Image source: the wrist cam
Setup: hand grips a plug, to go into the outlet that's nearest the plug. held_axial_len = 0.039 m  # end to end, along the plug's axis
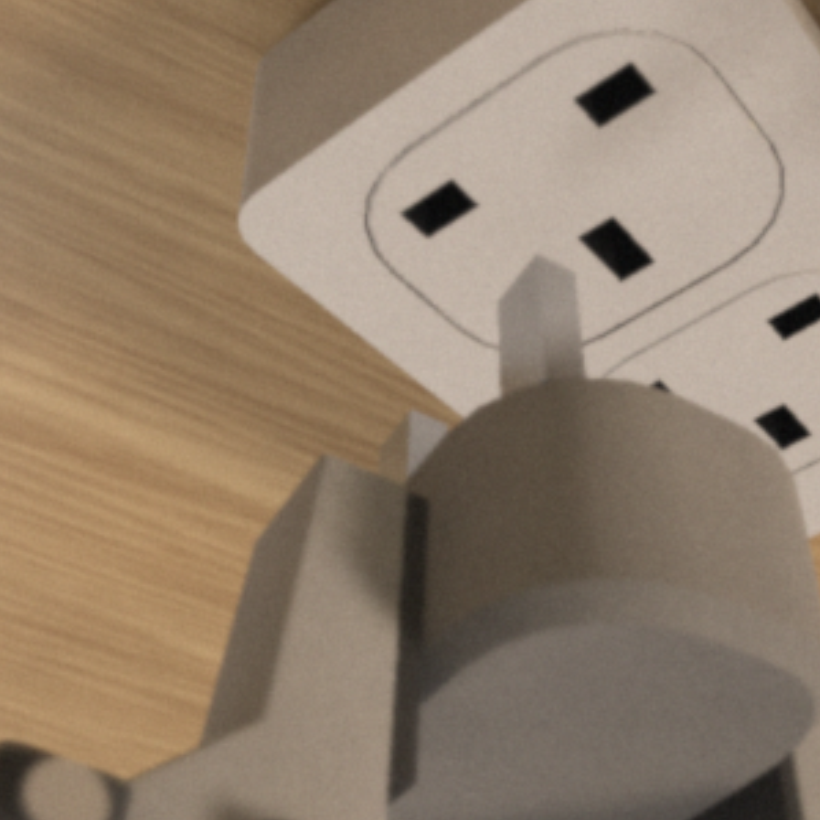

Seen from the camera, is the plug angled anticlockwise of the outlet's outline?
Yes

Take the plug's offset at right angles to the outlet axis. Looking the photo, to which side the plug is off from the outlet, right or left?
Left

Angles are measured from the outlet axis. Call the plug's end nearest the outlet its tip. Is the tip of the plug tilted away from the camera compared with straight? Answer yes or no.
yes

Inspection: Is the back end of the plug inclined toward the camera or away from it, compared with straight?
The back end is inclined 4.9° toward the camera.

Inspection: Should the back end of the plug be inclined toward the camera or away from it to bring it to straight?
The back end should be inclined 4.9° away from the camera.

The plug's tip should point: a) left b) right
a

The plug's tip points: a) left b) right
b

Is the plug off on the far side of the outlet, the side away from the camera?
Yes

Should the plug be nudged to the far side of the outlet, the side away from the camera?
No

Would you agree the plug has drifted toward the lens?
No
